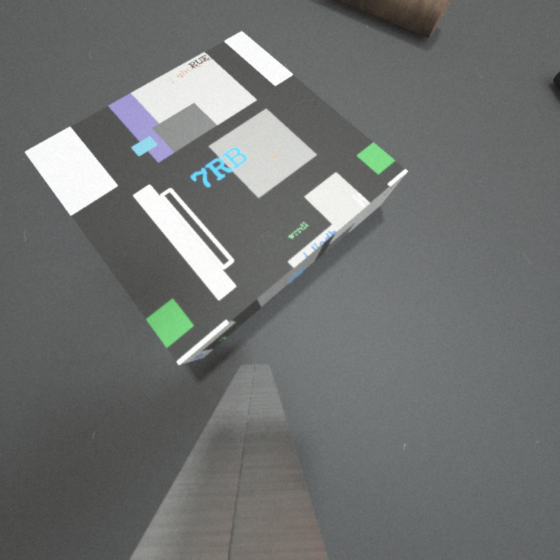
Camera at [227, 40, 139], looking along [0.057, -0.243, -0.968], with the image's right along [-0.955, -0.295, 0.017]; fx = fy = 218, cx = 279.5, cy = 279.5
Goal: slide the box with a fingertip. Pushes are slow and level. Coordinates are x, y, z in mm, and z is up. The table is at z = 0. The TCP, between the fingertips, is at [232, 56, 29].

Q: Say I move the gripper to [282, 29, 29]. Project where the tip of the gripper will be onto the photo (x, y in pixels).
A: [179, 281]

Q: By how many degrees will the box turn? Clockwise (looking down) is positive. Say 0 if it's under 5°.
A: 14

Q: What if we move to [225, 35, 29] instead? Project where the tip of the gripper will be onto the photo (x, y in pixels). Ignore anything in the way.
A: [283, 327]
